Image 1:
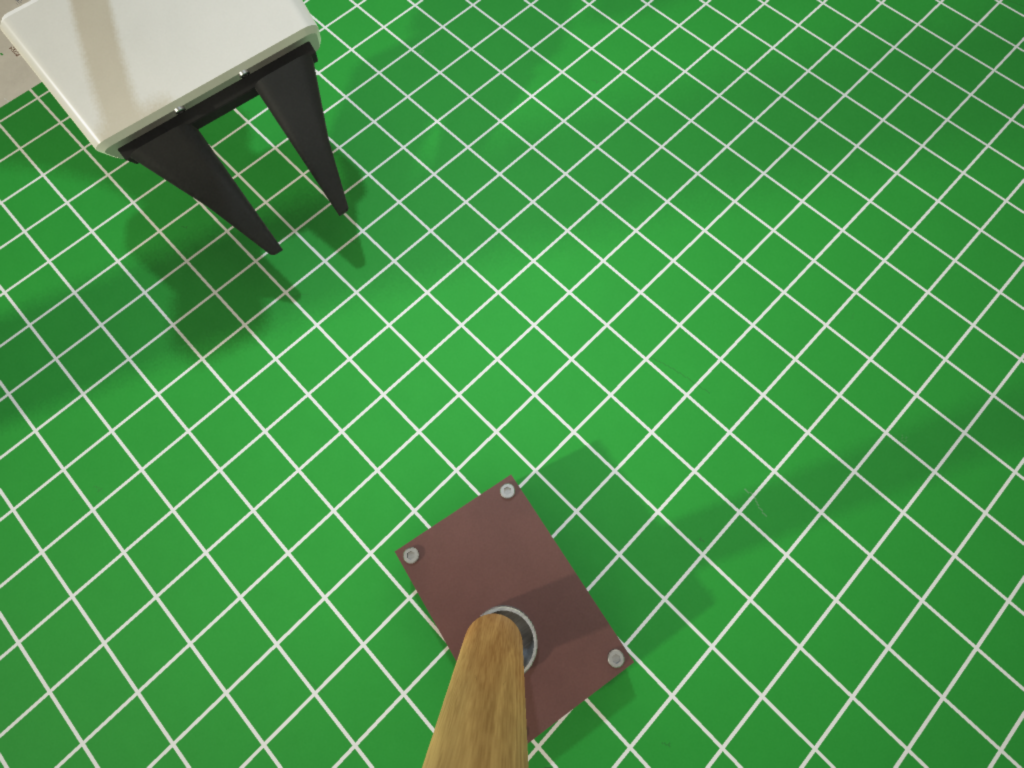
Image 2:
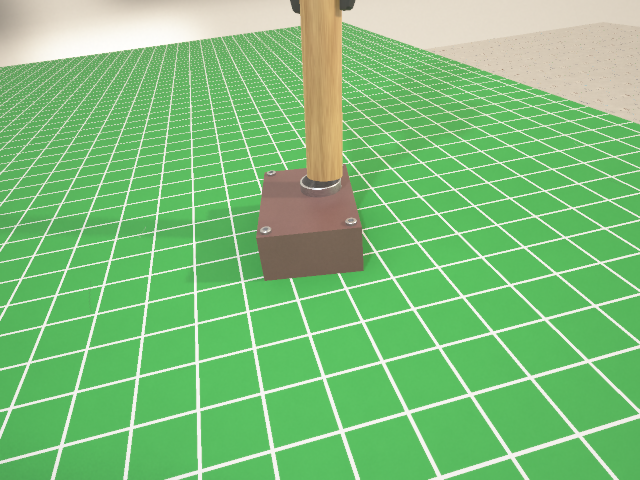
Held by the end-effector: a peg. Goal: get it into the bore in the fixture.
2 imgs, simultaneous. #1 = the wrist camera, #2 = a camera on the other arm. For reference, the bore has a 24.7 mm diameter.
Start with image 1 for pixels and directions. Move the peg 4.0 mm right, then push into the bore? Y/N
No. Tilt the peg's back end 7° up in the image, pivoting on its tip. Then make that move, and push it straight in.
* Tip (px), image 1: (493, 644)
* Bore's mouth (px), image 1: (503, 643)
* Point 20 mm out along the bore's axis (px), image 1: (502, 652)
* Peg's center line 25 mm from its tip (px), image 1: (490, 666)
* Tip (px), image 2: (324, 175)
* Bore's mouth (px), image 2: (320, 179)
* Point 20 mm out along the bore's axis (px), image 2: (317, 151)
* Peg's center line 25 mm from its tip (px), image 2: (323, 137)
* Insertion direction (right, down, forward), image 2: [0.09, 0.84, 0.54]
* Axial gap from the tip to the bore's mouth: 3.7 mm
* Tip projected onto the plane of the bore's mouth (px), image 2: (325, 180)
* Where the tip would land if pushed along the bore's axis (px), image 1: (493, 643)
